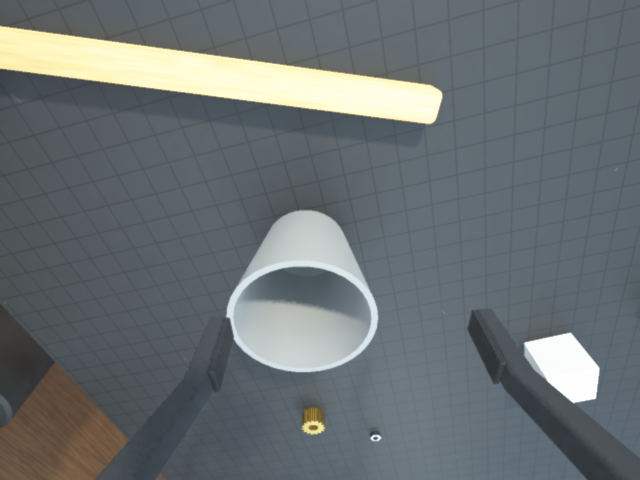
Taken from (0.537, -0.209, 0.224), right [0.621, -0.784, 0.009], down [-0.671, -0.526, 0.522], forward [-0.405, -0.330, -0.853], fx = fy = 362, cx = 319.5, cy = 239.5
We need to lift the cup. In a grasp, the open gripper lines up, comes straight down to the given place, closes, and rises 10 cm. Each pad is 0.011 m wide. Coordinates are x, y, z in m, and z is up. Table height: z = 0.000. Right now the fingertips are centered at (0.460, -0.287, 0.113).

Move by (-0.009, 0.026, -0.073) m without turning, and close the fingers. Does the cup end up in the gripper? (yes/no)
no
